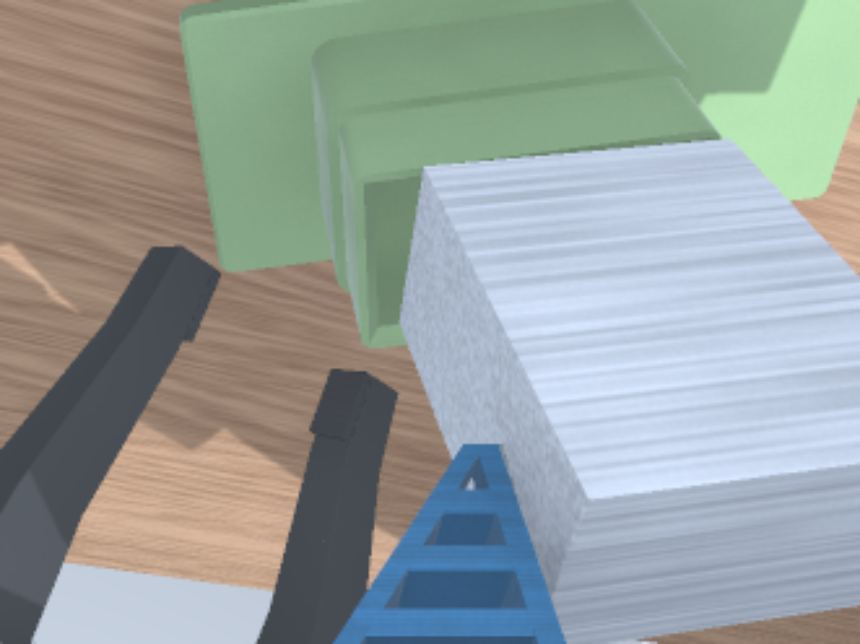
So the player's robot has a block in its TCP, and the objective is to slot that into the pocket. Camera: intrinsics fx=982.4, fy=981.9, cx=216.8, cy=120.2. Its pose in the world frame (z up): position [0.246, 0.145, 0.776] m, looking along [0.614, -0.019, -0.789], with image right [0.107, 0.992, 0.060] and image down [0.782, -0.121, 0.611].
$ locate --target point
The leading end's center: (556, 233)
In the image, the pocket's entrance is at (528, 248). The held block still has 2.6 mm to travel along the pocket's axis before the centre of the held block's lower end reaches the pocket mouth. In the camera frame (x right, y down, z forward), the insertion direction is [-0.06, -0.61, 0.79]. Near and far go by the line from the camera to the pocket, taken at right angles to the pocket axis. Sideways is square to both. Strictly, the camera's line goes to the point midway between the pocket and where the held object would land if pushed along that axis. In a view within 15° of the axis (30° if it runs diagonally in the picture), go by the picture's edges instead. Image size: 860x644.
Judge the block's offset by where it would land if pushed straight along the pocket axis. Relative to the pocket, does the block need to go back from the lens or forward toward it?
Back from the lens, 3.9 mm.
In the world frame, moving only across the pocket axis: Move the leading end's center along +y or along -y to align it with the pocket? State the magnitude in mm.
3.4 mm -y
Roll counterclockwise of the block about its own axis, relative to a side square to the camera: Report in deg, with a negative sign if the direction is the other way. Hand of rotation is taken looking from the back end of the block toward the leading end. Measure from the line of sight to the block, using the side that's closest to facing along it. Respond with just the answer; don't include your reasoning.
-33
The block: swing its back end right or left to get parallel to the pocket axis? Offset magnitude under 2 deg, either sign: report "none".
left
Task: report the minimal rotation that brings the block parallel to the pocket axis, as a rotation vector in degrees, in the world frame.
[5, 1, 0]
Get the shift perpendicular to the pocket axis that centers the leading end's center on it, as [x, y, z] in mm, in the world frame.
[5.6, -3.4, 0.0]
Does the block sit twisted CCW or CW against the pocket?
It sits twisted 7° CW.
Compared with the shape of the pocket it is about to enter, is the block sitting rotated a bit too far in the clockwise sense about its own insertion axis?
Yes
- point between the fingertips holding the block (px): (699, 453)
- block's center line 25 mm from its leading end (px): (628, 350)
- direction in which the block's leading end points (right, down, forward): [-0.14, -0.59, 0.80]
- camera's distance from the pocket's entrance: 17.7 cm
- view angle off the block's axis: 50 deg
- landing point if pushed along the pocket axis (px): (551, 222)
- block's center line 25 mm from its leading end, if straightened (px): (614, 354)
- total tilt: 5 deg
